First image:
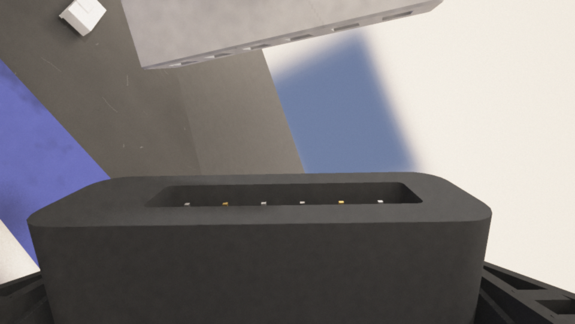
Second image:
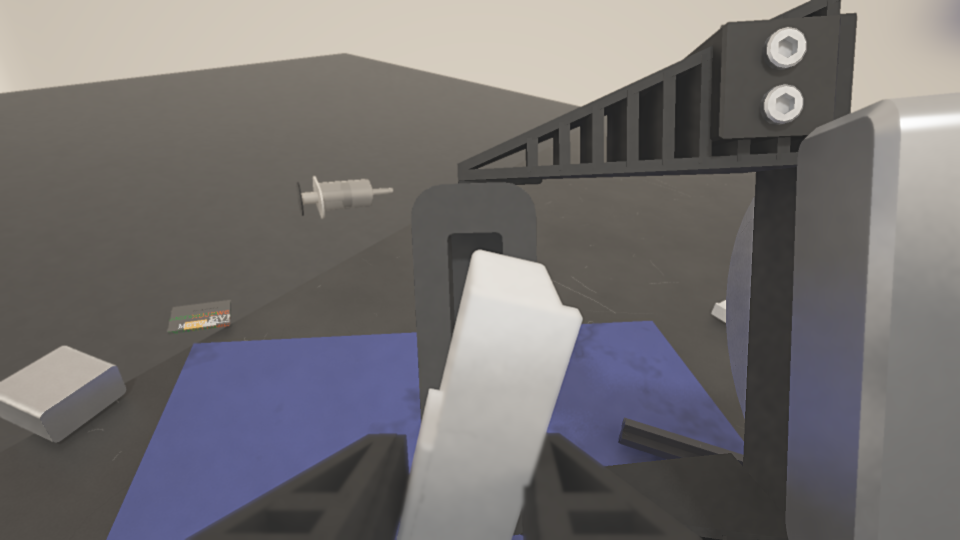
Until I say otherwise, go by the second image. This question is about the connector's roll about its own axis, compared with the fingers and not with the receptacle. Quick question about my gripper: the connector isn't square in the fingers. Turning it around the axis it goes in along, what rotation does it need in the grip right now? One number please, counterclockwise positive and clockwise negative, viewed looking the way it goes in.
15°

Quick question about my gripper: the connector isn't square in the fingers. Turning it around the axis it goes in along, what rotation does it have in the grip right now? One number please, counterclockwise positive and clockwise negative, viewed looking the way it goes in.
-15°

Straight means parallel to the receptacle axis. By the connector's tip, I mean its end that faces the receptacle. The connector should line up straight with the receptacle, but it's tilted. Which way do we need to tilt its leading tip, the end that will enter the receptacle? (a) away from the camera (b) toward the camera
a

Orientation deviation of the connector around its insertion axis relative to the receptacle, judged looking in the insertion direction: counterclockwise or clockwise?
clockwise

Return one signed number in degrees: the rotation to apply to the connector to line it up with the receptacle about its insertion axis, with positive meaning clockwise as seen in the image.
-15

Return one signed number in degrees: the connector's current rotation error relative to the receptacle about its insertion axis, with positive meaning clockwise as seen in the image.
15

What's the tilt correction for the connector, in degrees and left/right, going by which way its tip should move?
4° right
